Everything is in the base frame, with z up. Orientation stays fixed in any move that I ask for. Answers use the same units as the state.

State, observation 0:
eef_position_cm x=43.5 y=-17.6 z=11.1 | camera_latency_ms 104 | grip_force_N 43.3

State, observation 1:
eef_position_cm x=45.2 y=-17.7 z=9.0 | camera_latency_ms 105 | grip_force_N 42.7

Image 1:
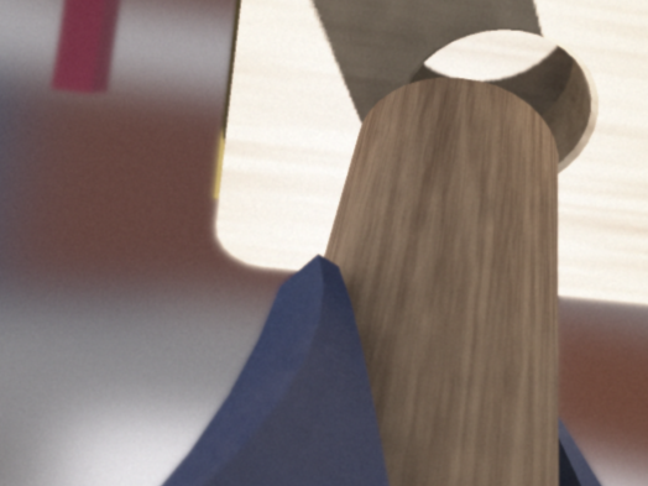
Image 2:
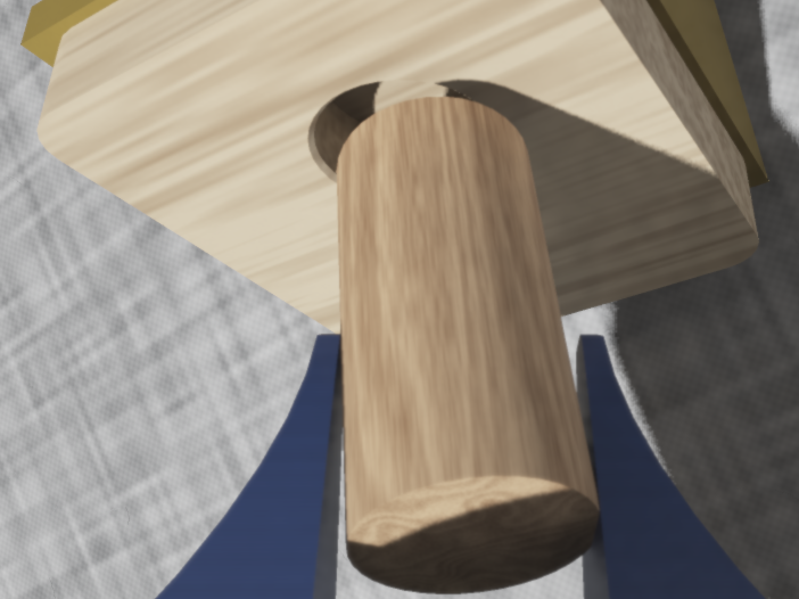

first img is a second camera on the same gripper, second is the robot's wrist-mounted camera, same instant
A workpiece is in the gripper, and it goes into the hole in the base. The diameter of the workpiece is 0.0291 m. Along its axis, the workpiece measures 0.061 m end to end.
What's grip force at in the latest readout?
42.7 N
